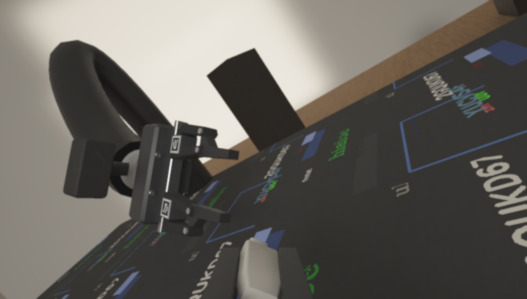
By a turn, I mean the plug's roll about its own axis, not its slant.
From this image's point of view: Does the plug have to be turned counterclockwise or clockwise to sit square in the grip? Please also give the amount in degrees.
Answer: Counterclockwise, 24 deg
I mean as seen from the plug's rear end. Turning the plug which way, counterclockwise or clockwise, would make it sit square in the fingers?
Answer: Counterclockwise
